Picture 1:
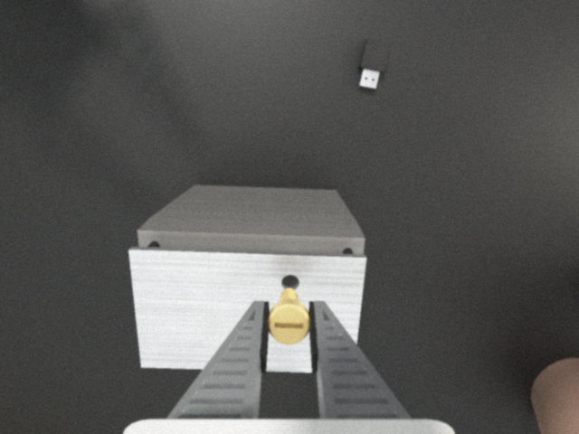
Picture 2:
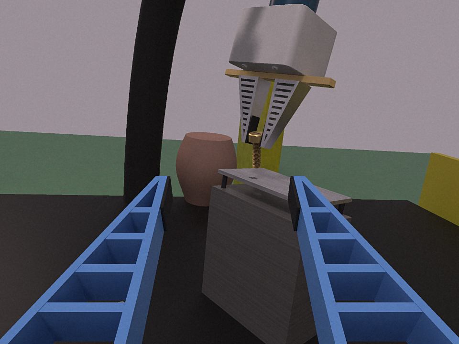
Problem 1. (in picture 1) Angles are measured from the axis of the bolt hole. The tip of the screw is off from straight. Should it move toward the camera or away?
toward

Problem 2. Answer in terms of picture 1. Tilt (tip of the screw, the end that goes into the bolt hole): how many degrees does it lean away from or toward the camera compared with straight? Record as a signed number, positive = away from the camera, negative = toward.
13°

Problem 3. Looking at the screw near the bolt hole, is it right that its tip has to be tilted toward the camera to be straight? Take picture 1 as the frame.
Yes
